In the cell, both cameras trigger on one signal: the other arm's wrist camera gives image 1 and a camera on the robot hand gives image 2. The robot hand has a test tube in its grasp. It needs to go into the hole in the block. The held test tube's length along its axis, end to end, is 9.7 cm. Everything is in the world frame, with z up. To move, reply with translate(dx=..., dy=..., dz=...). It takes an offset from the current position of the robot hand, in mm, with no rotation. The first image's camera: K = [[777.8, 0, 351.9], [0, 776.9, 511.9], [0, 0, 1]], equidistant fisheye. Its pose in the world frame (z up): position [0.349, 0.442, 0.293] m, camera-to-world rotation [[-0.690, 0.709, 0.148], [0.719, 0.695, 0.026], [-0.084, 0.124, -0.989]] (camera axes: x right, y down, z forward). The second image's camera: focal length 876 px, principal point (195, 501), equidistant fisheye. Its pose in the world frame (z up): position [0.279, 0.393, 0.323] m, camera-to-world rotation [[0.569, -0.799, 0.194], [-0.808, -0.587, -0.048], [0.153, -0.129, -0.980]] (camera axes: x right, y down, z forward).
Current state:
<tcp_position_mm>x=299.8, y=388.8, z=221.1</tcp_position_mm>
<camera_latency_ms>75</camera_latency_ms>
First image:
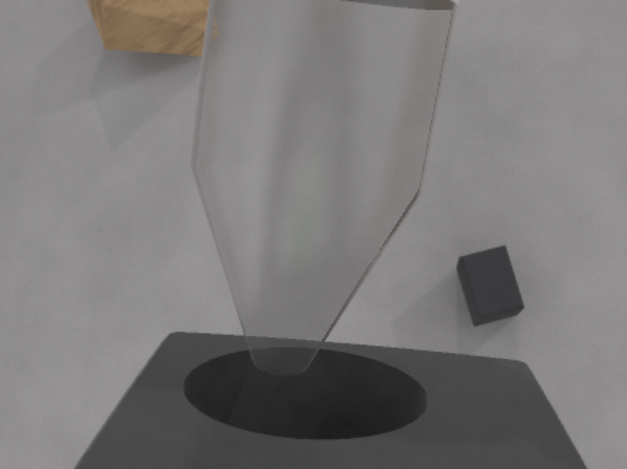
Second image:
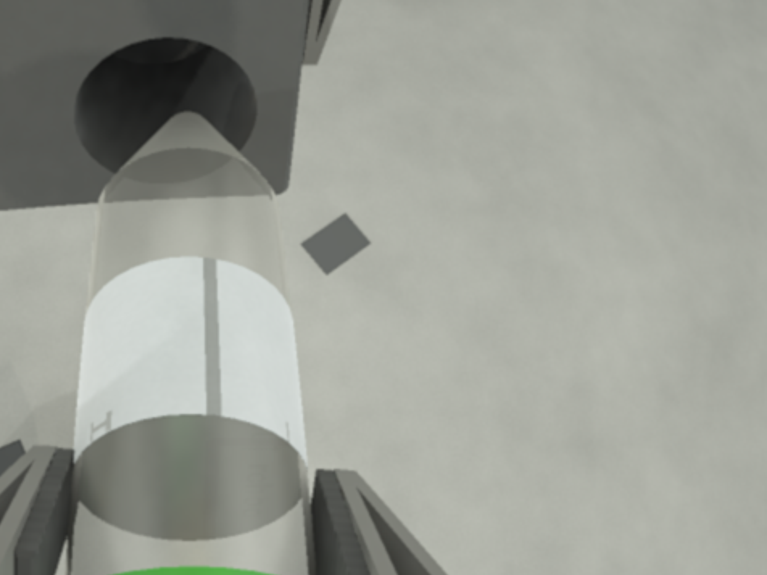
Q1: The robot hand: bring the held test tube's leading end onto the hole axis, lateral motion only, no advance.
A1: translate(dx=-1.9, dy=3.3, dz=1.1)

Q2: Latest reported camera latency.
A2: 75 ms
